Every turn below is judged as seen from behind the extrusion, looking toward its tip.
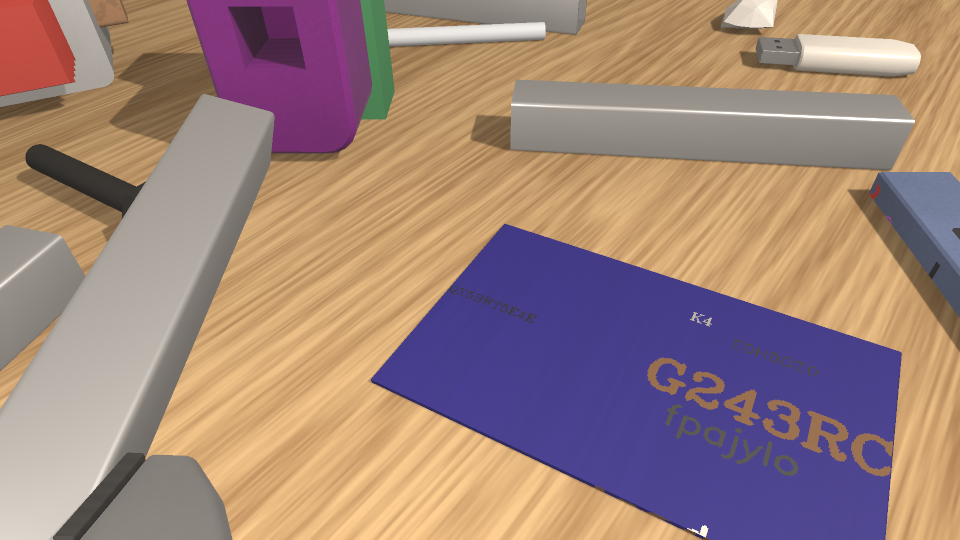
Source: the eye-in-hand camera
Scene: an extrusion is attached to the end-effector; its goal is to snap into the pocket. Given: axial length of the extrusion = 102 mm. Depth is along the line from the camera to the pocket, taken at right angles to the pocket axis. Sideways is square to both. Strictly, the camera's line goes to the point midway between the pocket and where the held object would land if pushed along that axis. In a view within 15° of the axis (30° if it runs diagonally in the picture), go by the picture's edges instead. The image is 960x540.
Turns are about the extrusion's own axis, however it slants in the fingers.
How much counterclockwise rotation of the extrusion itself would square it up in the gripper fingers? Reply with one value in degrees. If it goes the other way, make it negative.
19
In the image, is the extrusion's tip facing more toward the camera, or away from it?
Away
